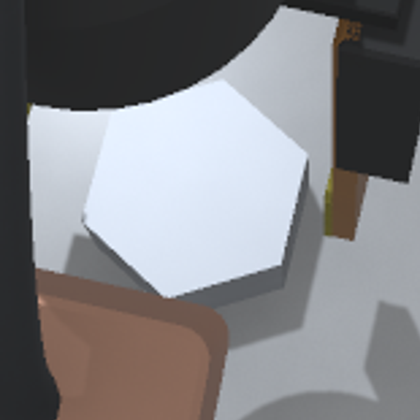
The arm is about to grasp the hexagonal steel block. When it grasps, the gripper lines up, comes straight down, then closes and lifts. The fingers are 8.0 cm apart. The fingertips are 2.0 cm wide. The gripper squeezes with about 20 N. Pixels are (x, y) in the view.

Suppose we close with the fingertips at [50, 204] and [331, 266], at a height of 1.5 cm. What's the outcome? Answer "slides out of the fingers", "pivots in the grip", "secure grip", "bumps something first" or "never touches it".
secure grip
